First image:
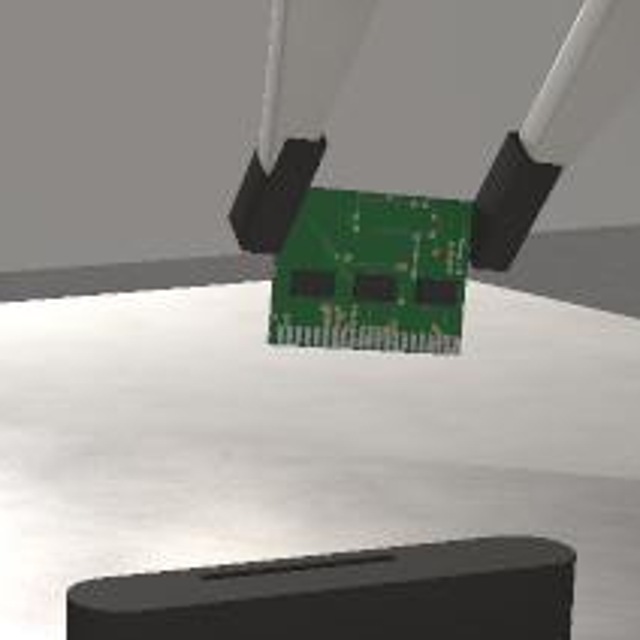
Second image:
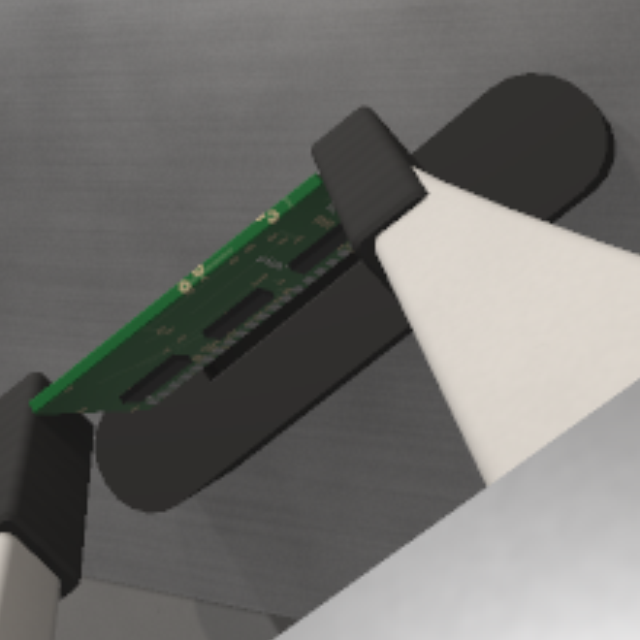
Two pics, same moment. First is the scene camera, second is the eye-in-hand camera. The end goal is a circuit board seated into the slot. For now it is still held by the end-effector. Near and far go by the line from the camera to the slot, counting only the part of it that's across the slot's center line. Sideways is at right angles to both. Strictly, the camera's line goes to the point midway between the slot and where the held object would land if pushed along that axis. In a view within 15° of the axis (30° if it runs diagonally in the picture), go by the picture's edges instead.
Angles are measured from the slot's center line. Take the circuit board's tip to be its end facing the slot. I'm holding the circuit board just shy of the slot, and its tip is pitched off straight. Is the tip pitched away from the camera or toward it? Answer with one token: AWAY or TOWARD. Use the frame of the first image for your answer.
TOWARD
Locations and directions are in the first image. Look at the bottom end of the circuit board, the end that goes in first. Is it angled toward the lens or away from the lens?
toward
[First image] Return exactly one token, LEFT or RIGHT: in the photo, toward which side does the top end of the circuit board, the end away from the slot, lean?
RIGHT
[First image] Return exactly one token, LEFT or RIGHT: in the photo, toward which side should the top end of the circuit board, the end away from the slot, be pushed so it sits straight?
LEFT
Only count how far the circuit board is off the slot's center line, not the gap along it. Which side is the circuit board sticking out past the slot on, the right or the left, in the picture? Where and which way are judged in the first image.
right
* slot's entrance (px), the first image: (300, 567)
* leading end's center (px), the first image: (365, 350)
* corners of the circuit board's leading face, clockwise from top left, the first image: (268, 344), (454, 354), (458, 355), (271, 344)
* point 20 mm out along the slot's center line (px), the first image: (304, 474)
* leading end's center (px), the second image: (262, 314)
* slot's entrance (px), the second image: (293, 302)
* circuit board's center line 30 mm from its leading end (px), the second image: (176, 297)
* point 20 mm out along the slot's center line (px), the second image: (254, 313)
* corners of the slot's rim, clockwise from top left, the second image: (200, 366), (381, 218), (393, 233), (210, 381)
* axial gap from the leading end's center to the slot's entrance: 46.4 mm
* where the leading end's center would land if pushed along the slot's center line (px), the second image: (352, 287)
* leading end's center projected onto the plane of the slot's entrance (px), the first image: (355, 568)
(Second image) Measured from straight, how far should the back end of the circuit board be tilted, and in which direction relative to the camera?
3°, away from the camera
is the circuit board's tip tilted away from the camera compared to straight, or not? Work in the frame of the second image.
yes
